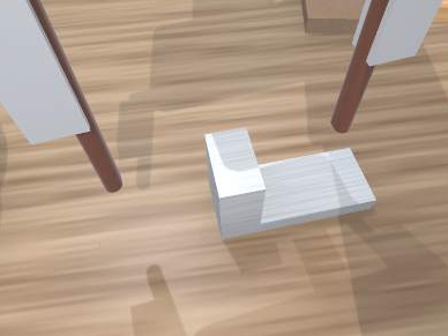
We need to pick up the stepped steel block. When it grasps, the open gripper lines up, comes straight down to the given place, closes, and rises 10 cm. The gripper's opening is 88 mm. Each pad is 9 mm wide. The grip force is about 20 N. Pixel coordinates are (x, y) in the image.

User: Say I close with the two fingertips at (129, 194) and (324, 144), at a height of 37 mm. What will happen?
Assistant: It's held firmly, and lifts cleanly.
